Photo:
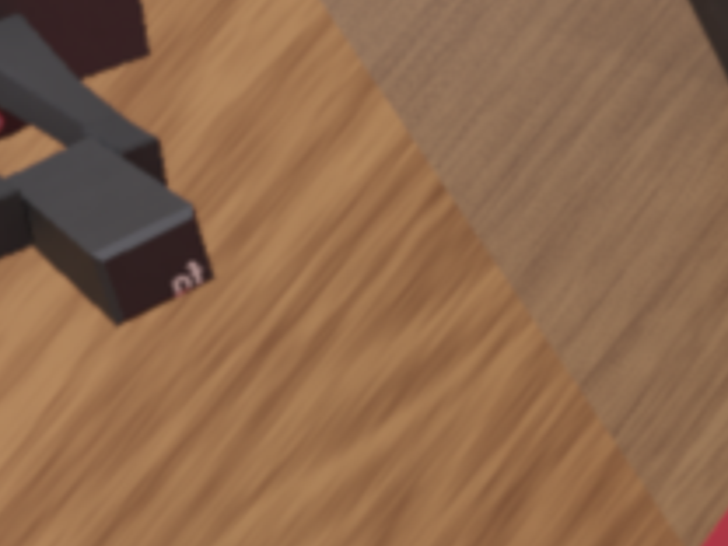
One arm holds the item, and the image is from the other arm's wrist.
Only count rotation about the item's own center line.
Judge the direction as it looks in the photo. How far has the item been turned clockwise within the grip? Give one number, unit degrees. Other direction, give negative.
-6

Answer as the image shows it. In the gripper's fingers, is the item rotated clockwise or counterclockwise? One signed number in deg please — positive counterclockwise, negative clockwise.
6
